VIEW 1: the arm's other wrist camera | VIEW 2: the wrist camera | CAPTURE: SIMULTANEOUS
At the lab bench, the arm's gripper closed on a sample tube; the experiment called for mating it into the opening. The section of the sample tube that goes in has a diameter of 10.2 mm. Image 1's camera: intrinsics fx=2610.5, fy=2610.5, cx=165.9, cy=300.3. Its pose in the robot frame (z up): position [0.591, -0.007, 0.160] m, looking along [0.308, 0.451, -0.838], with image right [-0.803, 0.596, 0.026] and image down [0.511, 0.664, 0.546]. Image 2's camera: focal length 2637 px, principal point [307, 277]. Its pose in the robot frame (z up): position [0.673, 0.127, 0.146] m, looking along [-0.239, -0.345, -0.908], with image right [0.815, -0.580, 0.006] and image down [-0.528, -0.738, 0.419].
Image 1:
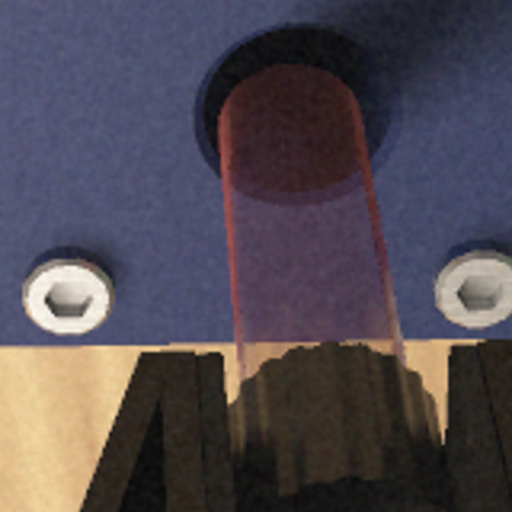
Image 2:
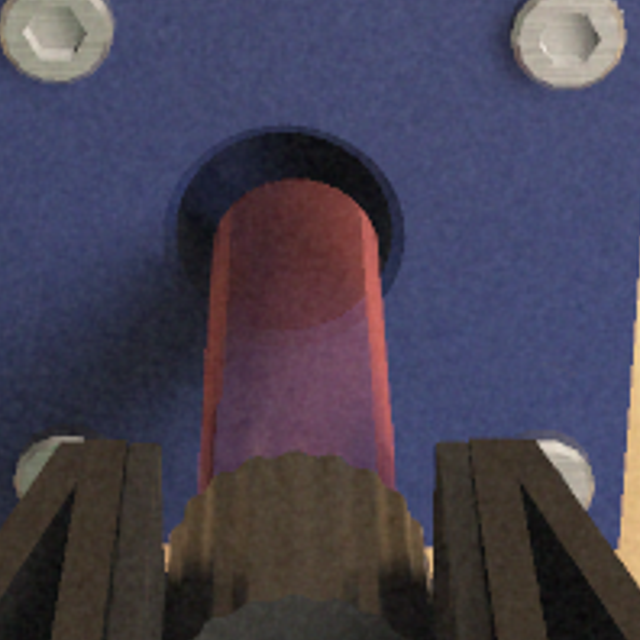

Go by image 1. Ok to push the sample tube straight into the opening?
Yes. It's lined up and straight, so guide it straight in.
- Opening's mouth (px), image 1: [298, 116]
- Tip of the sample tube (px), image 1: [289, 121]
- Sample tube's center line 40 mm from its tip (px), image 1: [334, 457]
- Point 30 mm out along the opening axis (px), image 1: [331, 353]
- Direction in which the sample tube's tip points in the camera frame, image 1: [-0.02, -0.54, 0.84]
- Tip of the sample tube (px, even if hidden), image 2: [295, 249]
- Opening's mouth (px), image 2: [283, 237]
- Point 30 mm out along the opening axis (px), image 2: [282, 474]
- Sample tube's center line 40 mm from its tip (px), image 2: [297, 594]
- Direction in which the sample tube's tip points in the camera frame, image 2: [-0.01, -0.42, 0.91]
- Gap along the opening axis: 1.2 mm
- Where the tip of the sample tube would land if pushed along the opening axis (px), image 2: [295, 241]
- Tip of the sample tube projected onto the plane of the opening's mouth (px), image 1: [288, 113]

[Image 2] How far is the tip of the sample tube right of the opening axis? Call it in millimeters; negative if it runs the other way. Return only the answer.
0.7

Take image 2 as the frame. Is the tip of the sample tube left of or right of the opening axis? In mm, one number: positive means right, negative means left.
0.7
